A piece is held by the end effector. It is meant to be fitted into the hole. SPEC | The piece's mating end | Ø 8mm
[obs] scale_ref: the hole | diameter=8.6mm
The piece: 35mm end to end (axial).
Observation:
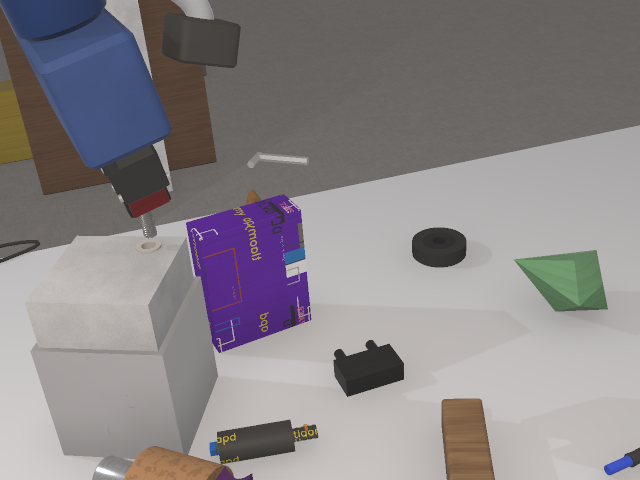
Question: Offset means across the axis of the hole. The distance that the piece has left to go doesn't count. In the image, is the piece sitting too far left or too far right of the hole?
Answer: Right

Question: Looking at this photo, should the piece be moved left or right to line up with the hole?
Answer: It should be moved left.

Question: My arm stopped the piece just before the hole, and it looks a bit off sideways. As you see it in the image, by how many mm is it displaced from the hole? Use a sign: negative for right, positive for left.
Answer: -2 mm
